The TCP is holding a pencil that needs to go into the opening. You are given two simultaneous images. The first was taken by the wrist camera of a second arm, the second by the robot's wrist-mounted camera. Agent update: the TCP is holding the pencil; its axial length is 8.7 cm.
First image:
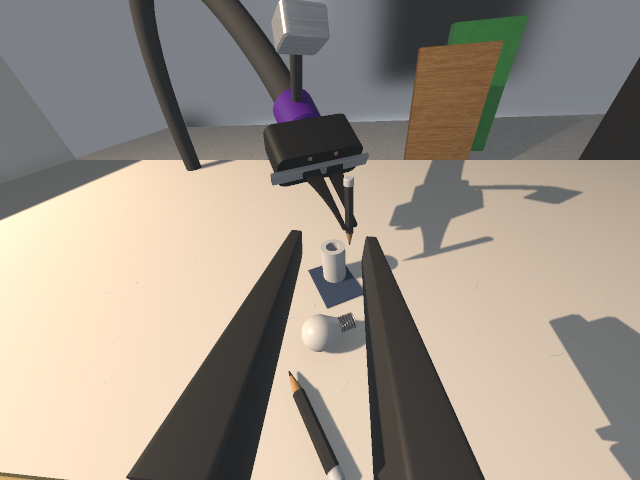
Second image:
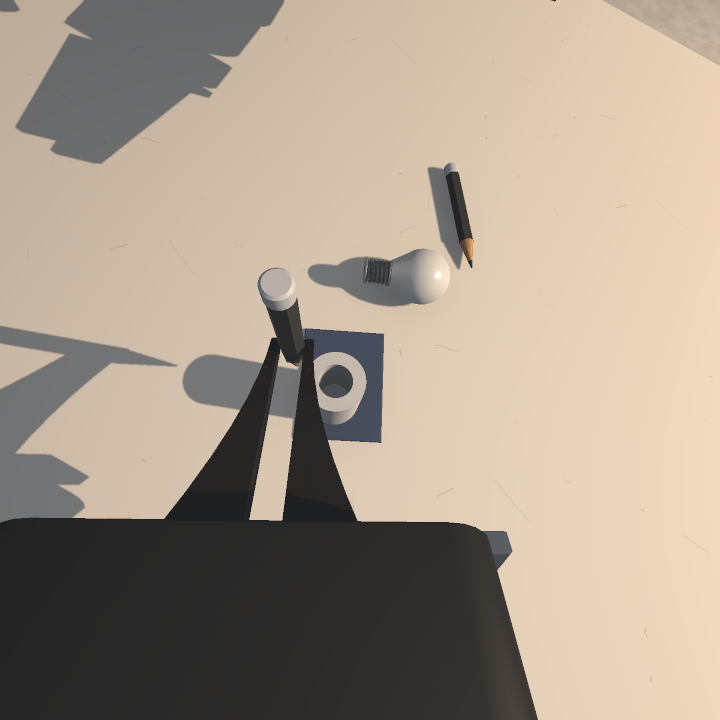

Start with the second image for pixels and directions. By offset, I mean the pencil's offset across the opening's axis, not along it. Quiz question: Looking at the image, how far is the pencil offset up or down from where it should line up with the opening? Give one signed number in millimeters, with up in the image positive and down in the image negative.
+8 mm
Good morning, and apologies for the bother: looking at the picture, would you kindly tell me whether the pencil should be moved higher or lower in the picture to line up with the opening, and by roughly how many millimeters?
Lower, by 8 mm
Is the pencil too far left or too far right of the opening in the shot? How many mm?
Left, 20 mm
